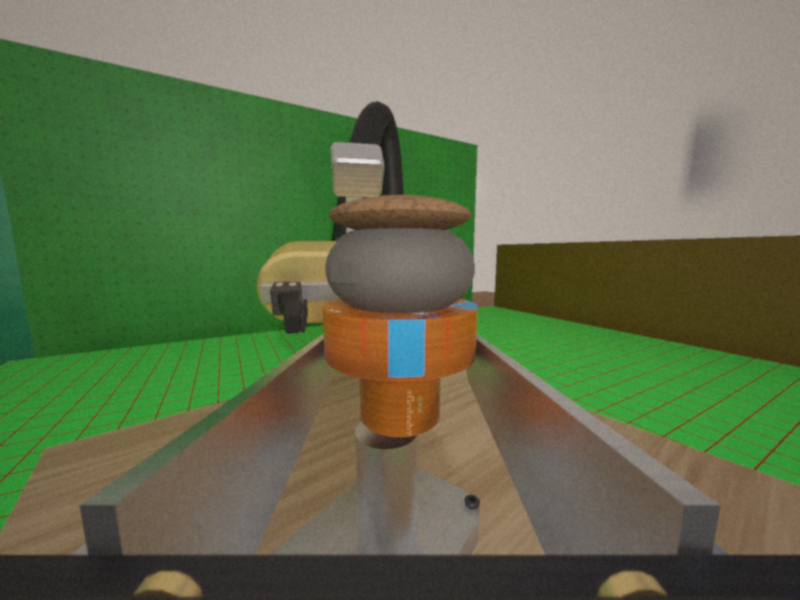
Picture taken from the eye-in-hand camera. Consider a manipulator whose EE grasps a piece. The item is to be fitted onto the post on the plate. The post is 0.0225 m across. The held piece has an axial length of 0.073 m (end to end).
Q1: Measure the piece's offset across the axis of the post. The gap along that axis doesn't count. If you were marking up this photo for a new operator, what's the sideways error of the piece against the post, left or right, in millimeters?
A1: Right, 4.7 mm
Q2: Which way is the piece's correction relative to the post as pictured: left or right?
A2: Left
